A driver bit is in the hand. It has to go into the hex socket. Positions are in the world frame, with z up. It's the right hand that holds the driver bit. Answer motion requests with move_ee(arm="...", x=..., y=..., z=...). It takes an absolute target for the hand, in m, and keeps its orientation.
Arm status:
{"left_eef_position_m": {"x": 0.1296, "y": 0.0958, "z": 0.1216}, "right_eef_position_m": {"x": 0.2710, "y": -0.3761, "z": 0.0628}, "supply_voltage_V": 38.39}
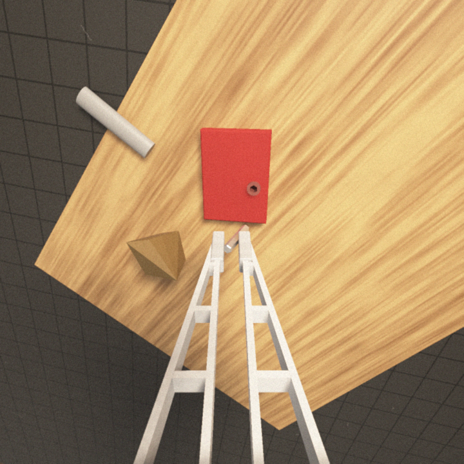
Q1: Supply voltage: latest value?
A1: 38.39 V
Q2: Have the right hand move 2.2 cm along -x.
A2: move_ee(arm="right", x=0.2490, y=-0.3761, z=0.0628)
